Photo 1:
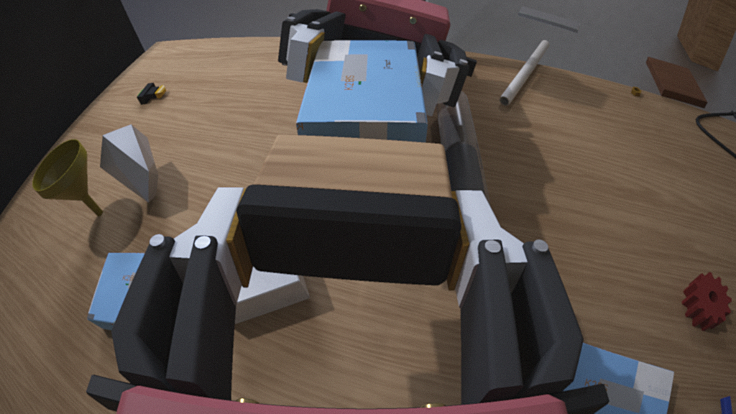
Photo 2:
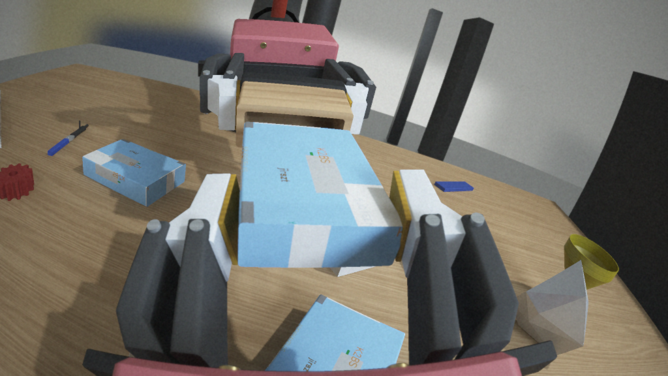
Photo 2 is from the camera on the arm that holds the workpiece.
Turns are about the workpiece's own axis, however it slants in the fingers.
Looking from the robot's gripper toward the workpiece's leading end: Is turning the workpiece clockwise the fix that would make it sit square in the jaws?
No

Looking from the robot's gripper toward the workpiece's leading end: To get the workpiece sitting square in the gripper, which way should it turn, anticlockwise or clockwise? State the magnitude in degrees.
11° anticlockwise

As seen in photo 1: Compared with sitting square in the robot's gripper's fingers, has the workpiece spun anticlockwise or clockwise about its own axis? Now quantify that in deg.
11° anticlockwise
